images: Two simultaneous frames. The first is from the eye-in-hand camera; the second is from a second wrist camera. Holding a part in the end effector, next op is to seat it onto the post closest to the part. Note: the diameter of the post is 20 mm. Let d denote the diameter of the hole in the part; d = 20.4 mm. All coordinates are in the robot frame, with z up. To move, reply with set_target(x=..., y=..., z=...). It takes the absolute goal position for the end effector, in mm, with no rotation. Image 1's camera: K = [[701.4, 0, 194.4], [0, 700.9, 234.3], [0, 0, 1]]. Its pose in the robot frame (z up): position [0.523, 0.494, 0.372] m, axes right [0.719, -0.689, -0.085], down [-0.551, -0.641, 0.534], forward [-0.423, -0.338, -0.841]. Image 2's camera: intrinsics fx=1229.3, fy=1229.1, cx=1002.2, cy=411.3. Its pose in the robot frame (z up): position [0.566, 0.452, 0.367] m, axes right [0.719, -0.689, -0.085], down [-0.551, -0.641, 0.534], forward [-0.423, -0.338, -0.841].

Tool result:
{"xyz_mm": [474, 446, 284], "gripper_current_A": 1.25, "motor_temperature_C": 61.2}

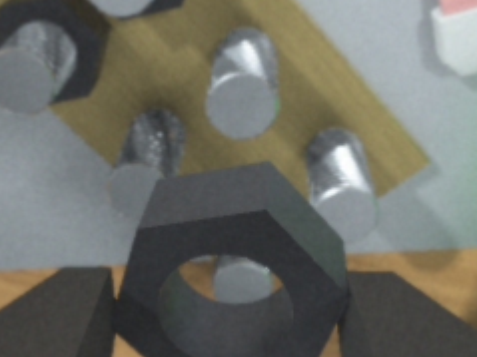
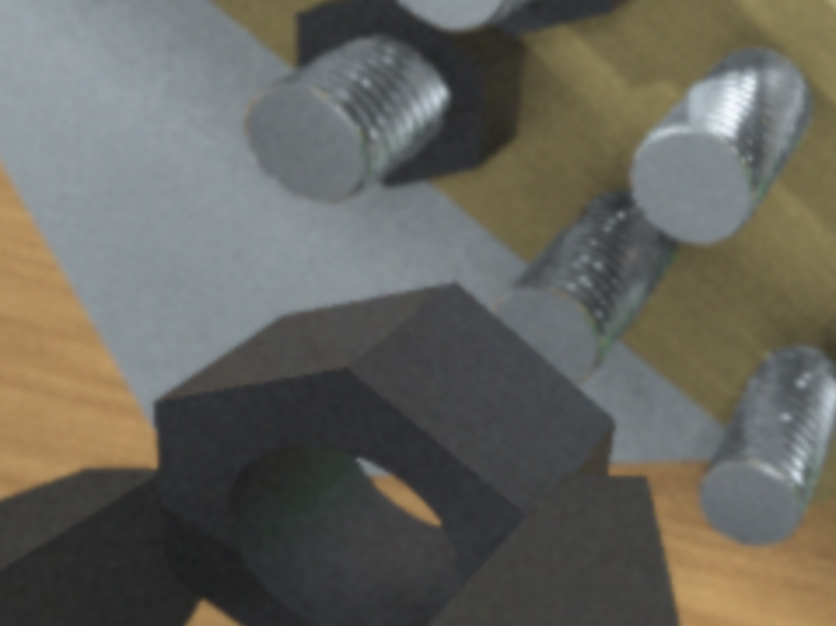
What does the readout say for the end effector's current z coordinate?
284 mm
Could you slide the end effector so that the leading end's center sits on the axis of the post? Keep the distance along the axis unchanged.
set_target(x=470, y=442, z=284)
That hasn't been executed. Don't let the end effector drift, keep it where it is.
set_target(x=474, y=446, z=284)
